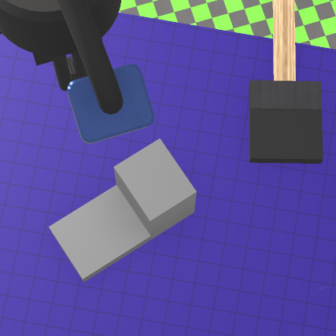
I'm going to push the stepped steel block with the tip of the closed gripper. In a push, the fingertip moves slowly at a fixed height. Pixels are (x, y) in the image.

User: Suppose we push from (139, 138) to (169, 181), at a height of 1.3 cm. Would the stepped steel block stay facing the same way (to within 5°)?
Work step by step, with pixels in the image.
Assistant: In the image, it goes mostly down.
The center of mass is at (141, 200). Projected to the push's height, it's at (142, 204).
The push's line passes right of the center of mass.
Pushing down, right of the center of mass, turns it clockwise.
Answer: No
